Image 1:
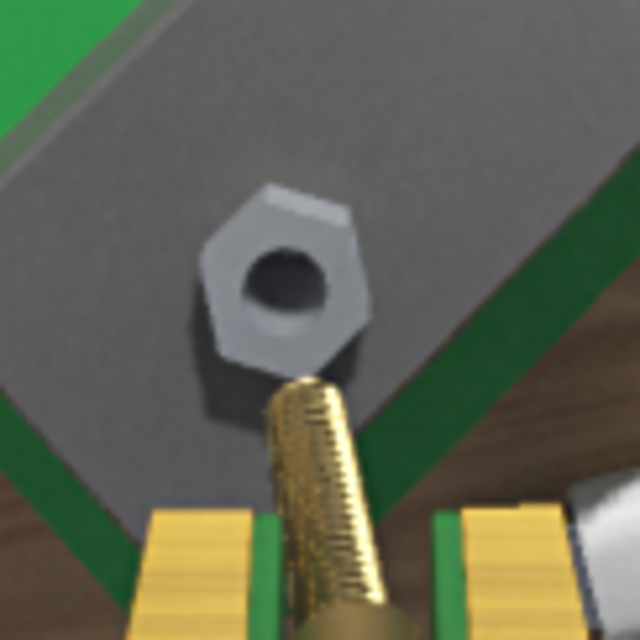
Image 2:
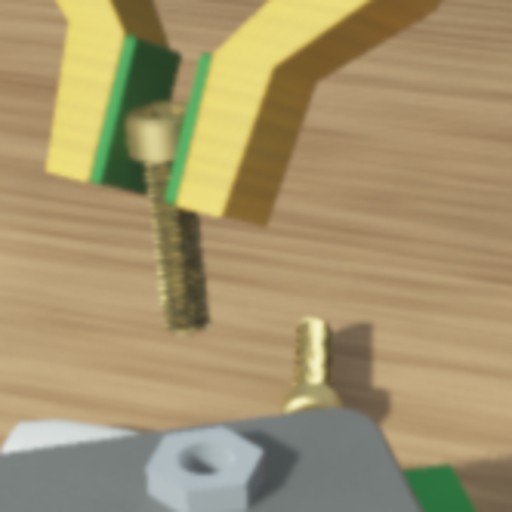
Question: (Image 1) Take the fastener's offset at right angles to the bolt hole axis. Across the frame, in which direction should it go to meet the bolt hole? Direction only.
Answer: left
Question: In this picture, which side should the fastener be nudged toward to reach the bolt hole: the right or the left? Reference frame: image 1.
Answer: It should be nudged toward the left.
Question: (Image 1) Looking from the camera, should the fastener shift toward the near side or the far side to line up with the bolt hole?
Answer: Near side
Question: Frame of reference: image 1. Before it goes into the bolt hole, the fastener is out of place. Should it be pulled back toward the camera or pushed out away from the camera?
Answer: Pulled back
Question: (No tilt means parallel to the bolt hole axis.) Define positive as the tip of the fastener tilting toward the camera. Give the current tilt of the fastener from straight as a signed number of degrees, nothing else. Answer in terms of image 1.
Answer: 7.7
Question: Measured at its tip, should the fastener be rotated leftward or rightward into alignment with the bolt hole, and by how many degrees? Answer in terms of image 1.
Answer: Rightward, 9.5°
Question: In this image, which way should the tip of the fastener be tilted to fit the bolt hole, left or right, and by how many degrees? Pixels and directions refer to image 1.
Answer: Right, 9.5 degrees
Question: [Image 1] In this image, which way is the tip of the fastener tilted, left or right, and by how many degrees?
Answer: Left, 9.5 degrees
